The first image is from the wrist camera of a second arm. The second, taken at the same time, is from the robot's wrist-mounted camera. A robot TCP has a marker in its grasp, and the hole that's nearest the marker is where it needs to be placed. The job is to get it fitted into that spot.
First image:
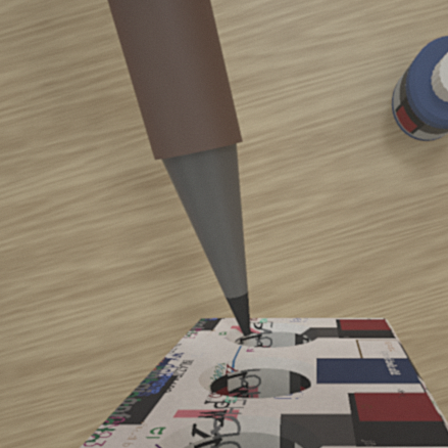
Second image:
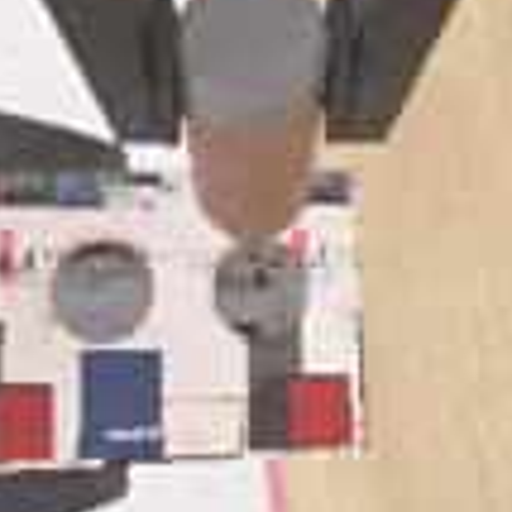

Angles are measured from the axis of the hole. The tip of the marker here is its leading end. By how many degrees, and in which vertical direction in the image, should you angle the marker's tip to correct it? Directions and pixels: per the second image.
10.4° up
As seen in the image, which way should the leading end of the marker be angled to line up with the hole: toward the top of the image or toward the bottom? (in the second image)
top
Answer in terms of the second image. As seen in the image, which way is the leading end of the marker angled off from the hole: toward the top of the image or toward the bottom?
bottom
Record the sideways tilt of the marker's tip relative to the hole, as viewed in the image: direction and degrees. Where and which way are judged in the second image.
Right, 8.3°
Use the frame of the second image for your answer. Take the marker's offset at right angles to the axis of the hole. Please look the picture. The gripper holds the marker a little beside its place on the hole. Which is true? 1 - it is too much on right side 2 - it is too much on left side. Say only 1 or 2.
2
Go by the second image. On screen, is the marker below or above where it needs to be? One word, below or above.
above
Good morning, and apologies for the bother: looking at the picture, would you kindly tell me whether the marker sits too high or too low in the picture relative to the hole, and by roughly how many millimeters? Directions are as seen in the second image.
Too high, by 5.5 mm
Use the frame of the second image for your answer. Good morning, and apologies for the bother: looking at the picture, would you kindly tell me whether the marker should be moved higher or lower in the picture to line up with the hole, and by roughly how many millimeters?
Lower, by 5.5 mm
